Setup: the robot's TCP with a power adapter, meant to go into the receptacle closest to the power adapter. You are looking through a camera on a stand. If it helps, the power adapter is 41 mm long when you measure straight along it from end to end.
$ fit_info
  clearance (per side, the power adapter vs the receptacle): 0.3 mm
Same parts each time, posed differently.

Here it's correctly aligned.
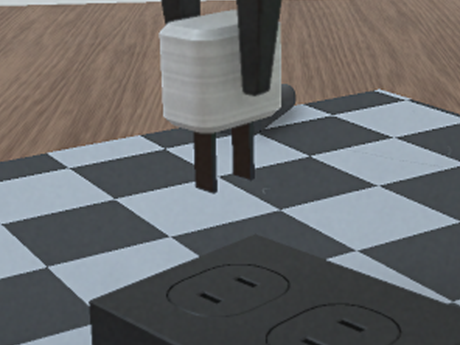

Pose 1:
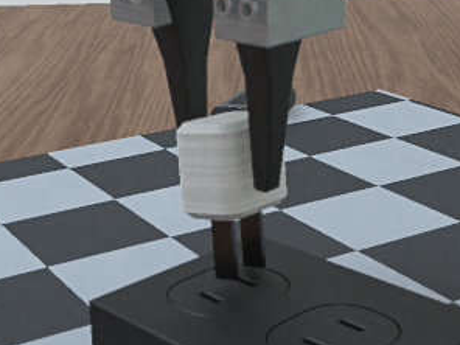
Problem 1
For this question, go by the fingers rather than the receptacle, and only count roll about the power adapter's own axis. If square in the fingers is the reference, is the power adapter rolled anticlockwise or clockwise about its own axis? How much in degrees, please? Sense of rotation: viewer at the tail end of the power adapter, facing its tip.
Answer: anticlockwise, 11°
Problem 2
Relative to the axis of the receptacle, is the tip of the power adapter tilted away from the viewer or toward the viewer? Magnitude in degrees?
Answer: toward, 9°
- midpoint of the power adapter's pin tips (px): (241, 273)
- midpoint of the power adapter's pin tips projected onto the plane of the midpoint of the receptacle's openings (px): (241, 277)
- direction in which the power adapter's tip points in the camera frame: [0.08, 0.99, 0.15]
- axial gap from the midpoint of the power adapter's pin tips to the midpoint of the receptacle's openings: 1.2 mm

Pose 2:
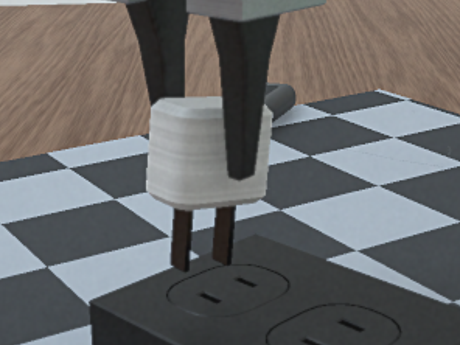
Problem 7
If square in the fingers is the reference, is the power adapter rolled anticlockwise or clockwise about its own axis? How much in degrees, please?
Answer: clockwise, 7°
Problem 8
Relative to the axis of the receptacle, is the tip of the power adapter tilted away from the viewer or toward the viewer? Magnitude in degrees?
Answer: toward, 6°
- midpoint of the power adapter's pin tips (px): (200, 265)
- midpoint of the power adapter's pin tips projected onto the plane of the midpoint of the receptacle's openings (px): (201, 299)
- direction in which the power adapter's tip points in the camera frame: [-0.07, 0.98, 0.20]
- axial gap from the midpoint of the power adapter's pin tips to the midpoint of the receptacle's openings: 9.1 mm

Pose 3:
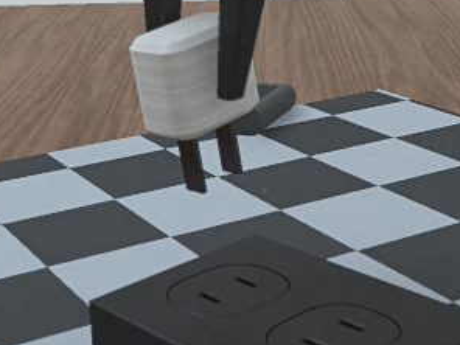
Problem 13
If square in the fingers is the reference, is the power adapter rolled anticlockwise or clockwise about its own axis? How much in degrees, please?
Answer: anticlockwise, 1°
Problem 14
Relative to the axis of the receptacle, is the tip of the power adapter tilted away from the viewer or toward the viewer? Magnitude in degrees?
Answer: away, 3°
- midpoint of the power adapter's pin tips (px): (215, 182)
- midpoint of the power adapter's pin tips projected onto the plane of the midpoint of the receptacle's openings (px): (218, 276)
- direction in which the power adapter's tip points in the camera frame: [0.17, 0.92, 0.35]
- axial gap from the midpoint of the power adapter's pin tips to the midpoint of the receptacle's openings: 26.2 mm

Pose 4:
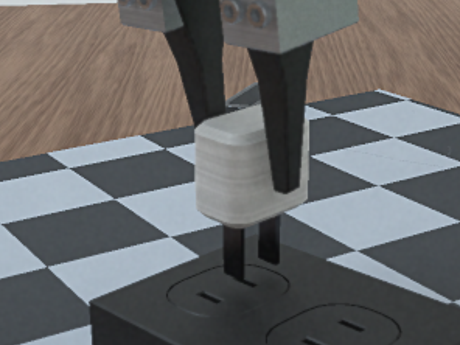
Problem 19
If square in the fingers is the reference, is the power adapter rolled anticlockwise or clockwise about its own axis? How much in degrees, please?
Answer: 0°
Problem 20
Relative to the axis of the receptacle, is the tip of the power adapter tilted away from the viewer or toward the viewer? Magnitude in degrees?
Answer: away, 2°
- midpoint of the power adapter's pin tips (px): (251, 269)
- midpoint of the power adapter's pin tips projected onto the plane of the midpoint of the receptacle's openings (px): (251, 278)
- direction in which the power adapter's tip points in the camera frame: [0.01, 0.94, 0.34]
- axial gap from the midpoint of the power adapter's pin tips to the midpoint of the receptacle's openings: 2.7 mm
